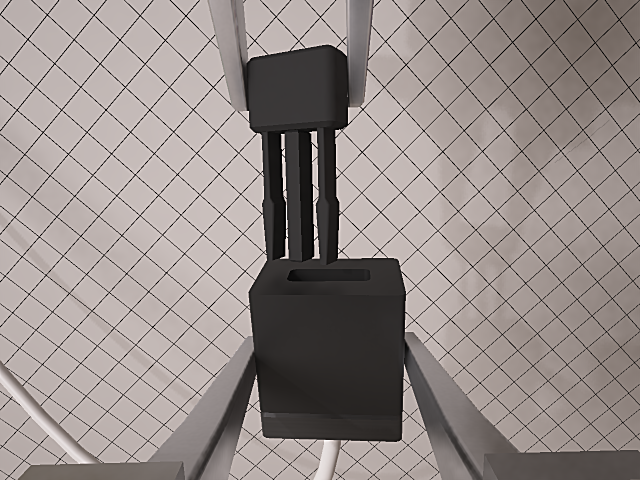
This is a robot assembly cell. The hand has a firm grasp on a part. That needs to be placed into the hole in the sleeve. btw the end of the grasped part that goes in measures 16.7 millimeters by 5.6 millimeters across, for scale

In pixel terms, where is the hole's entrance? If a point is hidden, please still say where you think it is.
x=329, y=274
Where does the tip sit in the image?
x=301, y=260
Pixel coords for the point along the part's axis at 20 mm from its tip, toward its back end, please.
x=299, y=167
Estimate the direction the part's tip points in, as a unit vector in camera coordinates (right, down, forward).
[0.02, 0.99, 0.15]
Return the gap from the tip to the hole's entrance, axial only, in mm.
3
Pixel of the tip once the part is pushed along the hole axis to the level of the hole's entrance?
x=302, y=274
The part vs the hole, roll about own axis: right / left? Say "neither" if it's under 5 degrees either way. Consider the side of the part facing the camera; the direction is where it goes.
Left
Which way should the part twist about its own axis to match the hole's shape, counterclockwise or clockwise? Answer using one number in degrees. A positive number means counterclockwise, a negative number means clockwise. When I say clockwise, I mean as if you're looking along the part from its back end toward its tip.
22.4
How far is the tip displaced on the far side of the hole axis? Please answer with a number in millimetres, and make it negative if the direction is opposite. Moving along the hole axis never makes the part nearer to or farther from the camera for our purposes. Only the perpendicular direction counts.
1
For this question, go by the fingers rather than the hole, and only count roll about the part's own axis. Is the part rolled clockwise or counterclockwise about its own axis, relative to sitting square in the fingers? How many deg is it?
22.4 degrees clockwise
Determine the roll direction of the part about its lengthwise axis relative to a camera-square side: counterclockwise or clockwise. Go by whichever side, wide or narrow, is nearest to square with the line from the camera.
Clockwise
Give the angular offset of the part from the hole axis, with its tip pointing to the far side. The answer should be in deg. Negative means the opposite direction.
-9.6
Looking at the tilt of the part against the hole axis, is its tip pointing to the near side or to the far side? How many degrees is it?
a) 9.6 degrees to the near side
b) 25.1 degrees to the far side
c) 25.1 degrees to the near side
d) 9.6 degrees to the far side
a
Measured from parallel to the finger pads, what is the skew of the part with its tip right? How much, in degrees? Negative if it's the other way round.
-0.1
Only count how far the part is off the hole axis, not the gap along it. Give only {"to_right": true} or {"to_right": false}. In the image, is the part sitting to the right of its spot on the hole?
{"to_right": false}
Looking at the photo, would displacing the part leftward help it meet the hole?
No
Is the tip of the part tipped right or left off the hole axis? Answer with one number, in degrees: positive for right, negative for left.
-1.2
